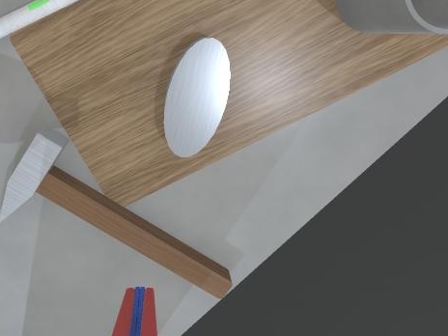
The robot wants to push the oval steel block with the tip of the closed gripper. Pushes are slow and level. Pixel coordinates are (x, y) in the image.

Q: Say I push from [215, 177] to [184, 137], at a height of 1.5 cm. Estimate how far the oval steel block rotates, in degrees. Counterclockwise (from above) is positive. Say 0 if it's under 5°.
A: -14
